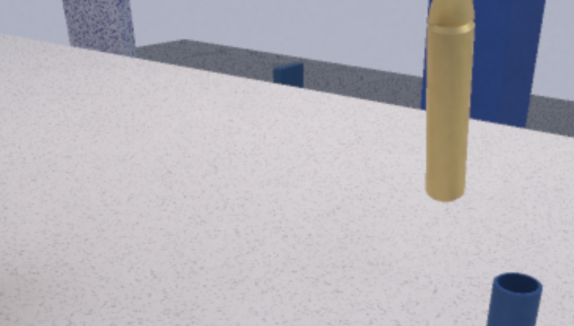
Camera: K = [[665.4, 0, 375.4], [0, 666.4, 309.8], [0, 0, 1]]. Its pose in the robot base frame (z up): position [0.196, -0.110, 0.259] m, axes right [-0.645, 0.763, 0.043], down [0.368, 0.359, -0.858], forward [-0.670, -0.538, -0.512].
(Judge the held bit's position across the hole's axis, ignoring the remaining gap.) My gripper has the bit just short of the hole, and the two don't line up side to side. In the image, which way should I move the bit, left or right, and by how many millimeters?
Right, 25.2 mm
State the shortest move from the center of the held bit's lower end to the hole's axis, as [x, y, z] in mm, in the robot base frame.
[-4.8, 26.2, 0.0]
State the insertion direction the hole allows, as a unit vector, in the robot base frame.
[0.00, 0.00, -1.00]
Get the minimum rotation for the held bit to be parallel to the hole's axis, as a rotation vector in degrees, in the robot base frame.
[5, -14, 0]
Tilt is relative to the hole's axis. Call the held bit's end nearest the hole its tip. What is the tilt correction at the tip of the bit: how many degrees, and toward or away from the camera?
15° toward the camera
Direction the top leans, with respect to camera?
Toward the camera.
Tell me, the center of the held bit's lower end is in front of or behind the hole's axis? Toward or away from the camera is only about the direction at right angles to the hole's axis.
Behind
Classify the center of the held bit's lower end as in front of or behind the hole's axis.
Behind
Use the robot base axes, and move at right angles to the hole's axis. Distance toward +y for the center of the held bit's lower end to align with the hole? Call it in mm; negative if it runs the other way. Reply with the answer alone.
+26.2
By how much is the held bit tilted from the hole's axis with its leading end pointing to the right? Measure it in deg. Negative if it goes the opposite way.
+2
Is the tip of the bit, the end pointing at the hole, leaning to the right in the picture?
Yes
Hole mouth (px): [517, 283]
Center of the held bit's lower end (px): [445, 193]
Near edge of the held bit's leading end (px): [443, 202]
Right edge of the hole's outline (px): [538, 285]
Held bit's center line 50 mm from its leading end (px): [450, 25]
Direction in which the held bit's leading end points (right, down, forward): [0.05, 0.71, 0.71]
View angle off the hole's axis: 63°
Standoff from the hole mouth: 22.7 mm
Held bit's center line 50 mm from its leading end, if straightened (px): [463, 12]
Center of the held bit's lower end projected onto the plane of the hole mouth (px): [438, 260]
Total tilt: 15°
